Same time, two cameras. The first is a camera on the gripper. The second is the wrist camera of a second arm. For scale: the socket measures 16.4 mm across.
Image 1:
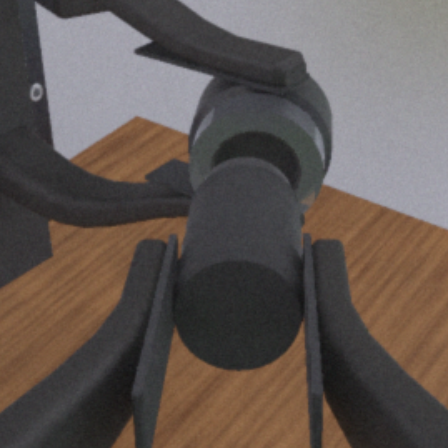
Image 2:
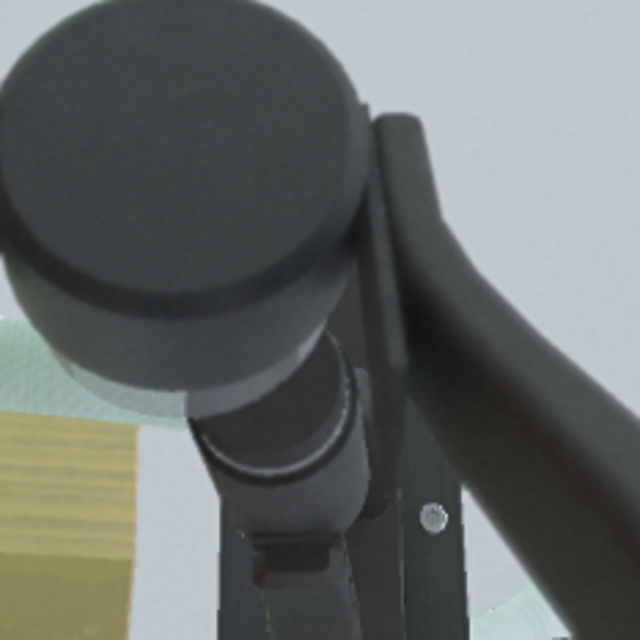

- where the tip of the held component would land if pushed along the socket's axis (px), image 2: (271, 269)
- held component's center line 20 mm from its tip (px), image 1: (242, 253)
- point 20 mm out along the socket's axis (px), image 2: (186, 363)
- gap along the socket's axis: 24.3 mm
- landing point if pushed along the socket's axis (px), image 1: (257, 135)
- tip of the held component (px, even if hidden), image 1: (246, 199)
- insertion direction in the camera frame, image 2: [0.04, -0.60, -0.80]
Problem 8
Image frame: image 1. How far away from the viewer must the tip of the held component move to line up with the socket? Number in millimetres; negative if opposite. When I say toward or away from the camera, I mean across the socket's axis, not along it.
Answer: +7.8
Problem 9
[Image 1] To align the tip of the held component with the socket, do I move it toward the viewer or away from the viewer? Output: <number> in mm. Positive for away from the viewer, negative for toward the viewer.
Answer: +7.8
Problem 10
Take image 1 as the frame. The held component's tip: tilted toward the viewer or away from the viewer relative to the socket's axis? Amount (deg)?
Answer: 7 degrees away
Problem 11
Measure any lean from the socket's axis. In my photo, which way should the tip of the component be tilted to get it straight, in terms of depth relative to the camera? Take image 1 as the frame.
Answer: Toward the camera
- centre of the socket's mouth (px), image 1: (255, 171)
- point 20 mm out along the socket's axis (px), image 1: (246, 225)
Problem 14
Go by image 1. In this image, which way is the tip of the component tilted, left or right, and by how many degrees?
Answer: Left, 2 degrees
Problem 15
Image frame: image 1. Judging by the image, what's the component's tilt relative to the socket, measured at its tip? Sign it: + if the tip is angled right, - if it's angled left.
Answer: -2°
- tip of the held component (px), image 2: (265, 377)
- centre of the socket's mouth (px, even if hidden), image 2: (182, 272)
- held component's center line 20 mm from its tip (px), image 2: (282, 436)
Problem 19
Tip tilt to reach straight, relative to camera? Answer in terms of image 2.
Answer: 3° away from the camera.
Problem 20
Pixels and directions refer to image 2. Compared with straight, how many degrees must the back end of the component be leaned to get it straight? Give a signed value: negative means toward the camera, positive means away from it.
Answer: -3°
